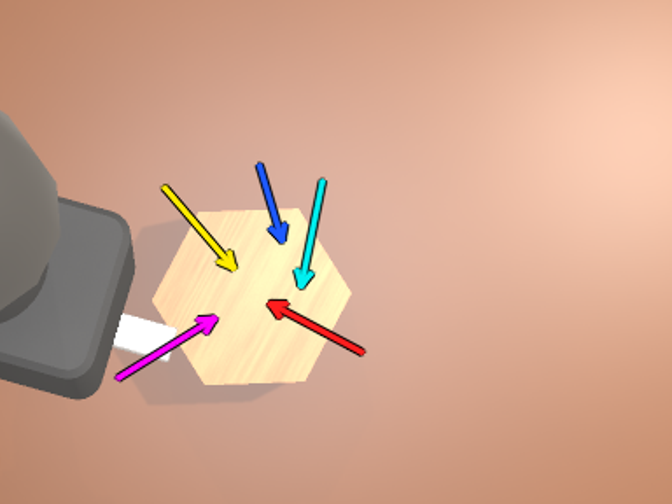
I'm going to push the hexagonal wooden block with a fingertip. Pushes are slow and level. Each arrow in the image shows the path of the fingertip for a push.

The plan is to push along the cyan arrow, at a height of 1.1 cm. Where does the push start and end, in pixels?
From [322, 181] to [301, 285]

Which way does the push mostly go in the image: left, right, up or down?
down

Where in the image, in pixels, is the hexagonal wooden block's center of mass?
[252, 295]

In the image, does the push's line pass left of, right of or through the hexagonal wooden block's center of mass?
Right of it

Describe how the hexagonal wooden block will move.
It slides, and turns clockwise by about 20° (seen from above).
